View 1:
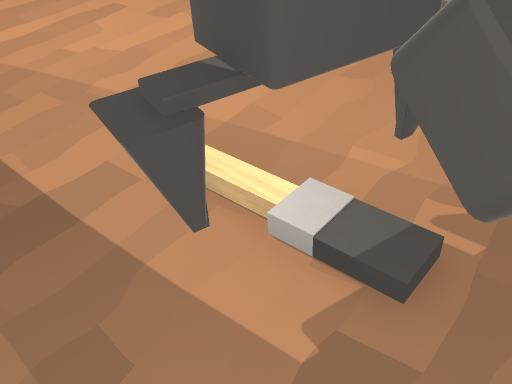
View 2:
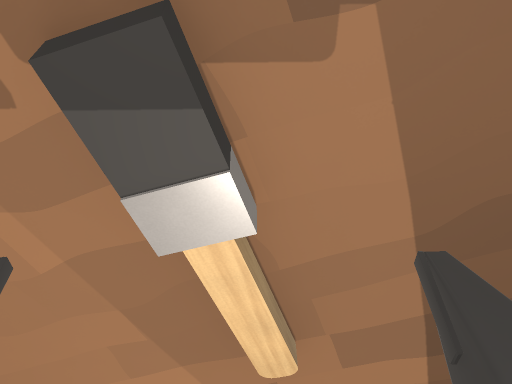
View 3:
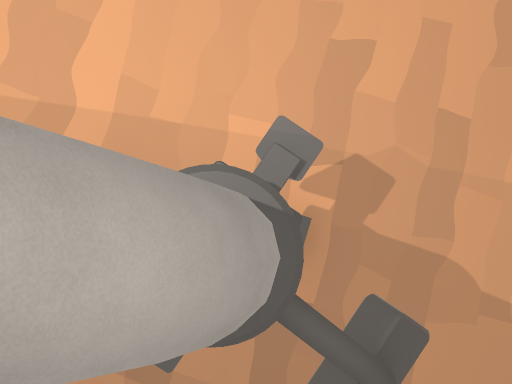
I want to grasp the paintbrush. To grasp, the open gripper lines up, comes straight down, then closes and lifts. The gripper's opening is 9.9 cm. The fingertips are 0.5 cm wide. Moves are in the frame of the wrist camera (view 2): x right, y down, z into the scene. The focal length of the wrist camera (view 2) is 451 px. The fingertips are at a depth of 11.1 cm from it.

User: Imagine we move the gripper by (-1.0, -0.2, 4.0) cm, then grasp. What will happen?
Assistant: It's held firmly, and lifts cleanly.

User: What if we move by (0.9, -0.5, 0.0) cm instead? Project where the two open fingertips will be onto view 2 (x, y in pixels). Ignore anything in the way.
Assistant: (47, 240) and (451, 235)
